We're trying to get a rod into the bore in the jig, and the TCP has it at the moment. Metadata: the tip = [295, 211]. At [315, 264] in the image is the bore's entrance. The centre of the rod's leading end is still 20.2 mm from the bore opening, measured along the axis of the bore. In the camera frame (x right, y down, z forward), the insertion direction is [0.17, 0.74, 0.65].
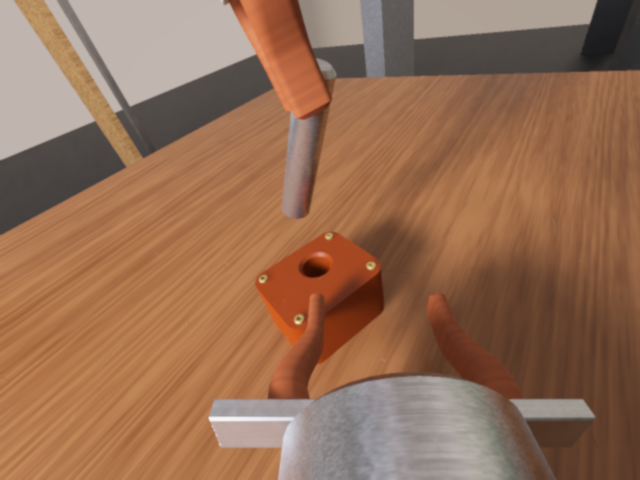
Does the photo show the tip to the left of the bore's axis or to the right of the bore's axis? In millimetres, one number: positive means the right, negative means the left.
-2.0

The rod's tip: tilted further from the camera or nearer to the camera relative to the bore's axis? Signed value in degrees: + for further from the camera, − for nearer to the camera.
13

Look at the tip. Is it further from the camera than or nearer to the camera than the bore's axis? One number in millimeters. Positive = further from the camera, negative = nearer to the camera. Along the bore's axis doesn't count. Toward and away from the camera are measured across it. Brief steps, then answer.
Tip at [295, 211], bore at [315, 264]
Gap along the axis ≈ 20.2 mm
Pushed straight in, it lands at [304, 239]
Its miss has a component of 27.5 px further from the camera
Scale that way ≈ 1.2 px/mm
Offset = 27.5 / 1.2 = 22.9 mm
So: 22.9

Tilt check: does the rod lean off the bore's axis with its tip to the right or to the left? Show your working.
Tip at [295, 211]
50 mm back along its center line: [307, 125]
If it were straight, that would be at [266, 117]
The difference has a component of 36.8 px to the right
At about 2.37 px/mm, that's 36.8 / 2.37 = 15.5 mm
Its upper end leans asin(15.5 / 50) = 18° that way, so its tip points to the left
So: left

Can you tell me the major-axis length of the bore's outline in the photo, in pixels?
29

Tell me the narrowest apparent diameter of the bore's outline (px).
20

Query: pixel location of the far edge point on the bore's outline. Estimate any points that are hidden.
[312, 255]

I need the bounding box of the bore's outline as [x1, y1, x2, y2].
[301, 254, 330, 275]

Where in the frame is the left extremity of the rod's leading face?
[285, 212]

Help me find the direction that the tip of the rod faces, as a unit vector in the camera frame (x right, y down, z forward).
[-0.19, 0.64, 0.74]

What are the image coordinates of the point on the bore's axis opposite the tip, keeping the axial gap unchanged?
[307, 235]
